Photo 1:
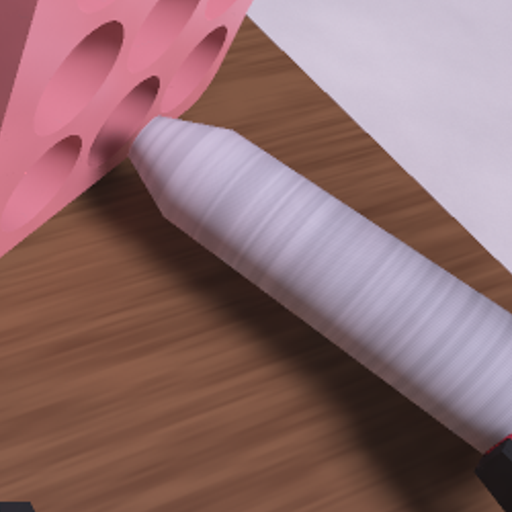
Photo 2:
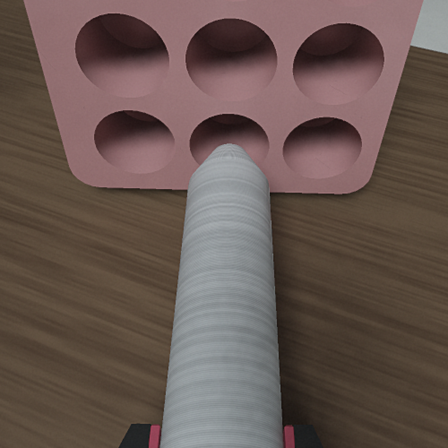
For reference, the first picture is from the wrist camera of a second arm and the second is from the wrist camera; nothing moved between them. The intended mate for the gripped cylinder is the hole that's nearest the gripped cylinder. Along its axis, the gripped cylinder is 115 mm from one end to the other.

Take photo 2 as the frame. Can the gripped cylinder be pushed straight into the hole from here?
Yes. It's lined up and straight, so guide it straight in.
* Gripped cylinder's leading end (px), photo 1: [144, 136]
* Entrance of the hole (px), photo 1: [124, 122]
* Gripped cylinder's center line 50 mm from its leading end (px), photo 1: [321, 260]
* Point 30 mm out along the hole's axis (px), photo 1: [222, 191]
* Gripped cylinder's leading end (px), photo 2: [229, 158]
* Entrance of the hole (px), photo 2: [229, 146]
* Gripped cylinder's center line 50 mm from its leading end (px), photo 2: [226, 270]
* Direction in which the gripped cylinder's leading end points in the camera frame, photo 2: [-0.01, -0.72, 0.70]
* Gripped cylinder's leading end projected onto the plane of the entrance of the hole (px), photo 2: [230, 146]
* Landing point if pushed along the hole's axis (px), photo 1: [124, 122]
